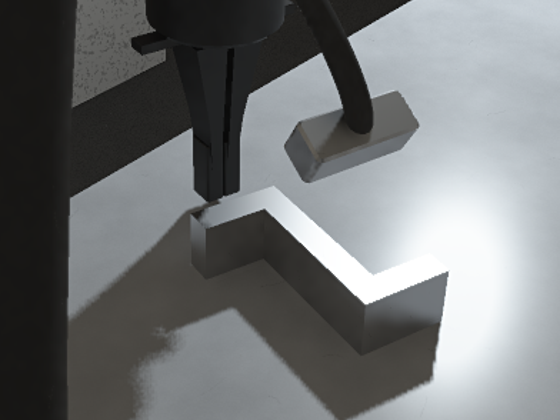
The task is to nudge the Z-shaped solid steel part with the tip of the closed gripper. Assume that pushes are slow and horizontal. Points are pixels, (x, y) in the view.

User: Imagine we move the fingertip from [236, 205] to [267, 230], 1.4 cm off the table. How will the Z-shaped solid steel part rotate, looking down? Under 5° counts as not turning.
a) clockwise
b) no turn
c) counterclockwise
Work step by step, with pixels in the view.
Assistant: In the view, it goes mostly right.
The center of mass is at [315, 266]. Projected to the push's height, it's at [315, 271].
The push's line passes through the center of mass.
Pushing right, through the center of mass, slides it with almost no turn.
Answer: b
